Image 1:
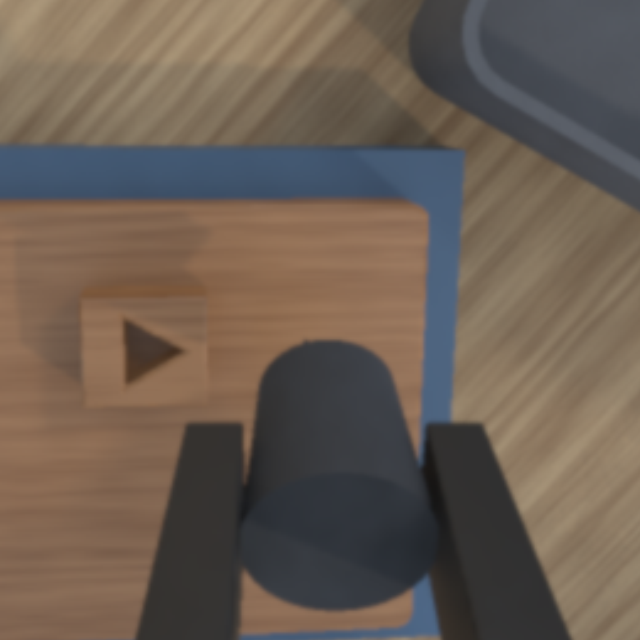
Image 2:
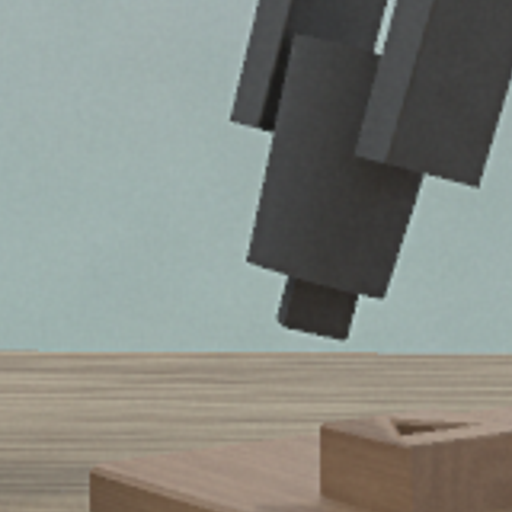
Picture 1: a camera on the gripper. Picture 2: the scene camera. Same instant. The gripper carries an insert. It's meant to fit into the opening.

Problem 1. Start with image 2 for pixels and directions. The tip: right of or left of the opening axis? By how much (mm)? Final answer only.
16 mm left
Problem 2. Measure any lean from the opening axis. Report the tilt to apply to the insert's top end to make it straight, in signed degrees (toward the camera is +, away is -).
+5°
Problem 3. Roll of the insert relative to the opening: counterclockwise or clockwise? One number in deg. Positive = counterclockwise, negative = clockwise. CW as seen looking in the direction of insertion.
+2
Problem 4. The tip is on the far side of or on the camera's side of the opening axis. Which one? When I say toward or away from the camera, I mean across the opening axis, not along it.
Far side
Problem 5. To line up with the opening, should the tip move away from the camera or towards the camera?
Towards
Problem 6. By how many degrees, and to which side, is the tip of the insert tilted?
16° to the left
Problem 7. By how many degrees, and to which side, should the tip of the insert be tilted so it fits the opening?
16° to the right
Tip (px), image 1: (324, 367)
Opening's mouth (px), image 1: (144, 353)
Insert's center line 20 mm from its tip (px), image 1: (330, 446)
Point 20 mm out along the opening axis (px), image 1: (136, 391)
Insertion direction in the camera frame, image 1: [-0.09, -0.22, 0.97]
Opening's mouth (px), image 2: (423, 426)
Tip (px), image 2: (301, 330)
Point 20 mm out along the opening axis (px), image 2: (420, 272)
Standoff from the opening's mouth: 9 mm
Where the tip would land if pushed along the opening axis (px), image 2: (302, 396)
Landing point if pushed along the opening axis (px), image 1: (317, 351)
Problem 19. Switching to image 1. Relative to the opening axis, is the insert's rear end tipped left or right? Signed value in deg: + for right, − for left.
-7
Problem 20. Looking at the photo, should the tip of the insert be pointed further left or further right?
It should be pointed further left.
